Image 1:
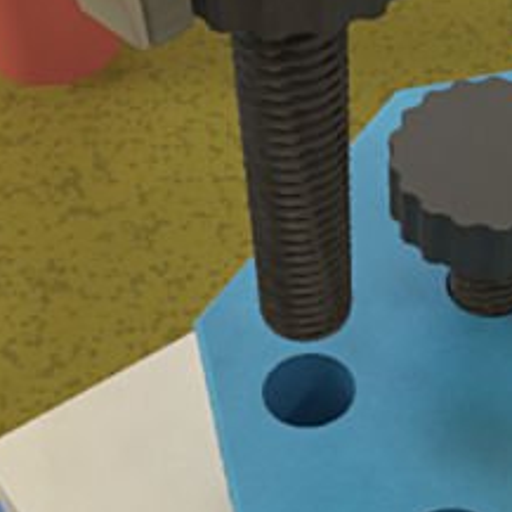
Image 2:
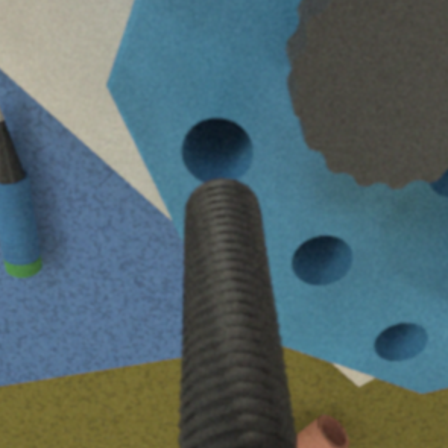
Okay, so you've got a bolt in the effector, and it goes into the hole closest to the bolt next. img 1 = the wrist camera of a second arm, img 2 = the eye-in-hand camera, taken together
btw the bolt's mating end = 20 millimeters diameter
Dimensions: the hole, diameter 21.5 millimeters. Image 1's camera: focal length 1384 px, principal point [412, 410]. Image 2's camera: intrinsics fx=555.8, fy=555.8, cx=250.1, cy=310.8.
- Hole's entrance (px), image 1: [309, 389]
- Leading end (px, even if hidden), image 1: [305, 307]
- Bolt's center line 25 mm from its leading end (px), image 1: [301, 227]
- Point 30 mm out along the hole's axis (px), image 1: [299, 303]
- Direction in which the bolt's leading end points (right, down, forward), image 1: [-0.03, 0.56, 0.83]
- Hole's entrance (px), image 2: [217, 152]
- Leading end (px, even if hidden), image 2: [222, 210]
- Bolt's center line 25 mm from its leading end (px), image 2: [226, 271]
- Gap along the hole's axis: 31 mm
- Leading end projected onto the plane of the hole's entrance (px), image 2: [222, 157]
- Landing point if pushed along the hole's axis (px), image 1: [315, 395]
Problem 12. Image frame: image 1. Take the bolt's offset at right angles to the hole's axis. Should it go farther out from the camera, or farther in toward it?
Farther out from the camera, 2 mm.
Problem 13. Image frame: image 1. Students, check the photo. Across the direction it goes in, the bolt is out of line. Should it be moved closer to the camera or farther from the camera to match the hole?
Farther
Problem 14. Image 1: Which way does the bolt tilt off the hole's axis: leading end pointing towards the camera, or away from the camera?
Away
